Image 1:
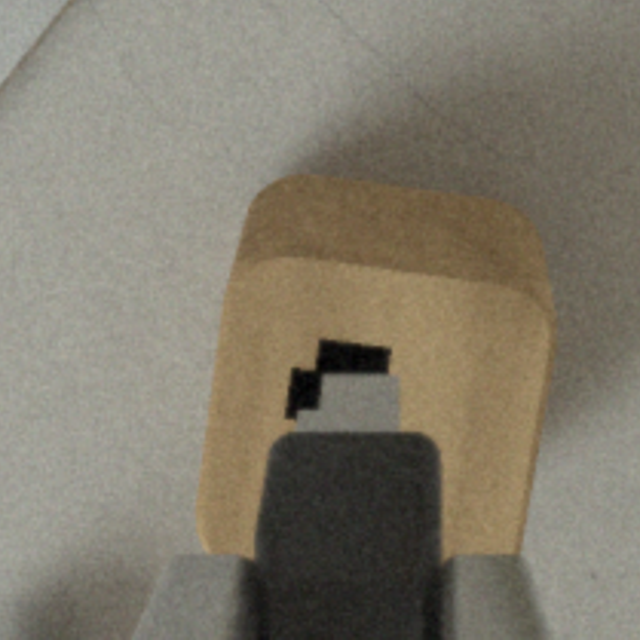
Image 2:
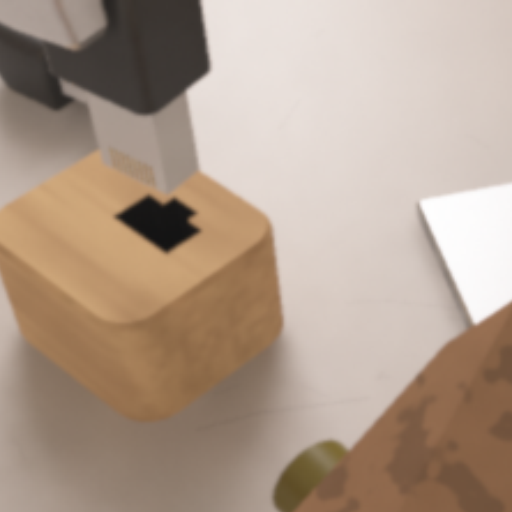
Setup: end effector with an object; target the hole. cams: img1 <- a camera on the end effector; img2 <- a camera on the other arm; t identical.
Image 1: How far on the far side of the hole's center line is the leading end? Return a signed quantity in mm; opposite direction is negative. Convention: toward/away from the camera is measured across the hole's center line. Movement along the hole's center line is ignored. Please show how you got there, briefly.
Image 1: leading end at x=362, y=435, hole at x=346, y=401
Image 2: leading end at x=151, y=167, hole at x=157, y=223
Let g be the gap along the axis, d the offset away from image 1's camera, and s the offset to the right in image 1
s ≈ 1.6 mm
In image 1 it looks 2.8 mm out along the axis: 0.46 g + 0.89 d - 0.01 s = 2.8
In image 2 it looks 7.4 mm out along the axis: 0.77 g + 0.51 d - 0.38 s = 7.4
Solving: g = 12.6 mm, d = -3.4 mm
=> -3.4
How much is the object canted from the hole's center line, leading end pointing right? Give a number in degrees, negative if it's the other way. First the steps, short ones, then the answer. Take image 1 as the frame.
Leading end at x=362, y=435
20 mm back along its center line: x=352, y=567
If it were straight, that would be at x=352, y=567
The difference has a component of 0.0 px left
At about 13.22 px/mm, that's 0.0 / 13.22 = 0.0 mm
Its back end leans asin(0.0 / 20) = 0° that way
=> 0
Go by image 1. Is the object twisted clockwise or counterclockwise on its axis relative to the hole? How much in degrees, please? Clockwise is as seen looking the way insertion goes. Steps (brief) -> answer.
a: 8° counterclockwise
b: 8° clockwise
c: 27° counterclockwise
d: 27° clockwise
Across its leading end, its midline runs from x=311, y=435 to x=412, y=435
Matched to the hole, that would run from x=312, y=428 to x=412, y=442
So it's rolled about 8° counterclockwise
=> a
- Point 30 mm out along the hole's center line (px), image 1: x=330, y=586
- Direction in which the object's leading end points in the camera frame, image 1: [0.00, -0.20, 0.98]
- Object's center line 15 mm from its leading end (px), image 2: x=131, y=71
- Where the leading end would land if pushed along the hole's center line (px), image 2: x=166, y=239
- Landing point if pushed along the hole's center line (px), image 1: x=366, y=368
